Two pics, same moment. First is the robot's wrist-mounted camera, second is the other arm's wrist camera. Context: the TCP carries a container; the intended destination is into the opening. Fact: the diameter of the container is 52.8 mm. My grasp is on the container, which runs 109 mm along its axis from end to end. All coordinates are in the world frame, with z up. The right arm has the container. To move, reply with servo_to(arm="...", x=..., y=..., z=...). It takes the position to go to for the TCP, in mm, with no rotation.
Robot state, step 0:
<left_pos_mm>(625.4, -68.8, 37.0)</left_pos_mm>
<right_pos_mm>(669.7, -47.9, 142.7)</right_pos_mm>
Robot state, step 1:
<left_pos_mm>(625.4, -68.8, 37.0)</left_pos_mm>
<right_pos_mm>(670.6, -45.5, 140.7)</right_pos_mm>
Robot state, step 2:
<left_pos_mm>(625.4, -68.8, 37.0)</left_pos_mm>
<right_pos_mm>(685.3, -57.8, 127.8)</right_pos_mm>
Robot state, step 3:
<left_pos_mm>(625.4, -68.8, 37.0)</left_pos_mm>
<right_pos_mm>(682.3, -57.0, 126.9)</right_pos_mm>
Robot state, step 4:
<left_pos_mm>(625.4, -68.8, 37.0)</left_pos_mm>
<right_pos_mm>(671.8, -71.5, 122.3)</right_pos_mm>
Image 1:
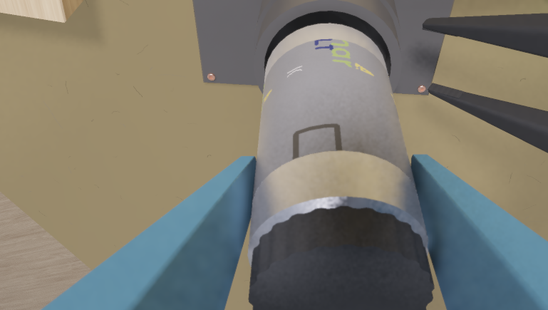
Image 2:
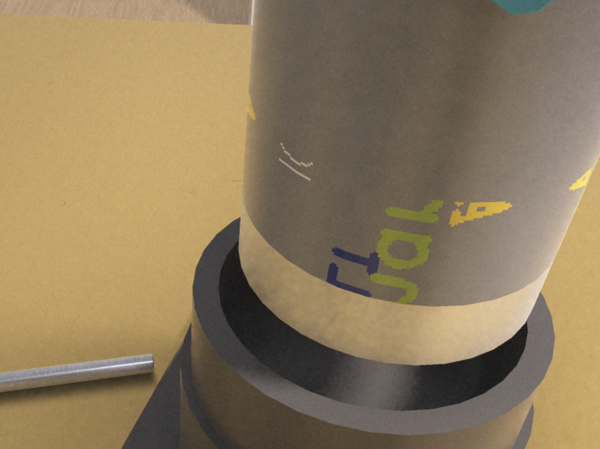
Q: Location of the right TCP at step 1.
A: (670.6, -45.5, 140.7)
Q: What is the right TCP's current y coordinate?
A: -71.5 mm
